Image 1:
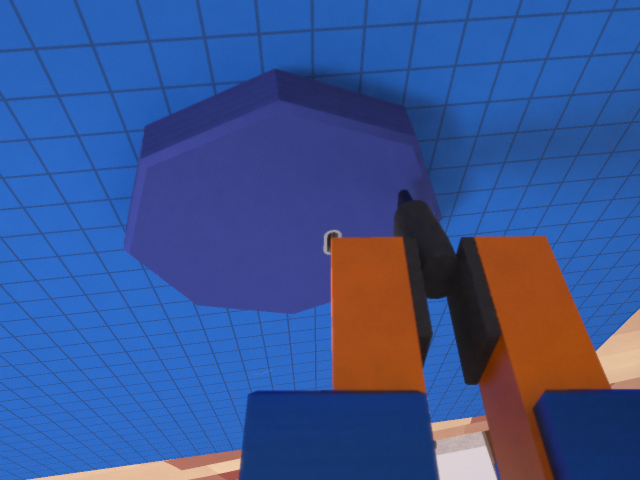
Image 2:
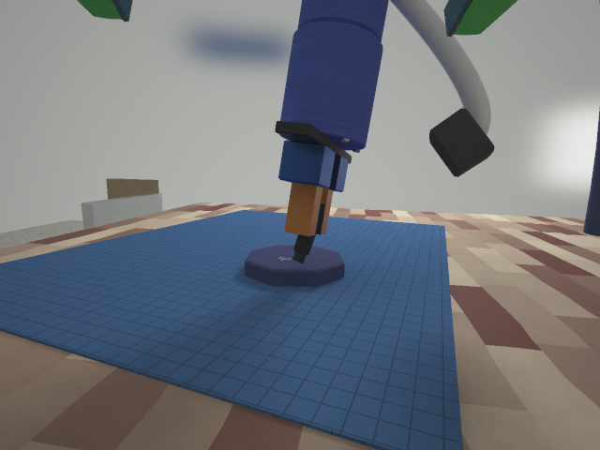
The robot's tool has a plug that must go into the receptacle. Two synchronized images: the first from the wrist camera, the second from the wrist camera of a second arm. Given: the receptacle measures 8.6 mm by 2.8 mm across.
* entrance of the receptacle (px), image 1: [332, 242]
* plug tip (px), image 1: [402, 205]
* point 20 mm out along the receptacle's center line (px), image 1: [345, 311]
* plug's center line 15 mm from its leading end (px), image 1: [422, 243]
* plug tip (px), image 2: [297, 261]
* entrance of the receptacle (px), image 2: [284, 258]
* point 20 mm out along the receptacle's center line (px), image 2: [284, 232]
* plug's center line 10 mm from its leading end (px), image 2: [302, 248]
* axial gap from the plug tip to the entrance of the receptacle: 0.004 m
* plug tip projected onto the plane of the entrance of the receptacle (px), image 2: [297, 266]
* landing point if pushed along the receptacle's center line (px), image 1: [398, 192]
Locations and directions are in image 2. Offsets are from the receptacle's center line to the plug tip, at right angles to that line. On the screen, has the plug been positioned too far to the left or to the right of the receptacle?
It has been positioned too far to the right.
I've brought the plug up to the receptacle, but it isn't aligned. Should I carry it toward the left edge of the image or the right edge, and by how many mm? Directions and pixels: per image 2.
The left edge, 9 mm
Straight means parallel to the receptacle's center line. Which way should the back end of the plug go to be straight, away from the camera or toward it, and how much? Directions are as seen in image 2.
Away from the camera, 7 degrees.
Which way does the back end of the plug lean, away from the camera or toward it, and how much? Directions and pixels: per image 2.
Toward the camera, 7 degrees.
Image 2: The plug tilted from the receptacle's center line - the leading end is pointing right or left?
left
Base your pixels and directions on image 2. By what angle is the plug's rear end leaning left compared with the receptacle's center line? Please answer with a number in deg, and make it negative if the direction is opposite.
-17
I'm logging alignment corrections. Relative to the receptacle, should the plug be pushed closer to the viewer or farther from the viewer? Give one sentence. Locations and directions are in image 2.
It should be pushed farther from the viewer.
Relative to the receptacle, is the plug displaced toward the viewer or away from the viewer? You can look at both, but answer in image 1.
Toward the viewer
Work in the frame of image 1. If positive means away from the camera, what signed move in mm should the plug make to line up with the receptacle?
+13 mm
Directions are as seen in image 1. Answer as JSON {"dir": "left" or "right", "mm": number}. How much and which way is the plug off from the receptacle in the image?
{"dir": "right", "mm": 18}
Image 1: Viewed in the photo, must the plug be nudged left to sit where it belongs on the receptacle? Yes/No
Yes
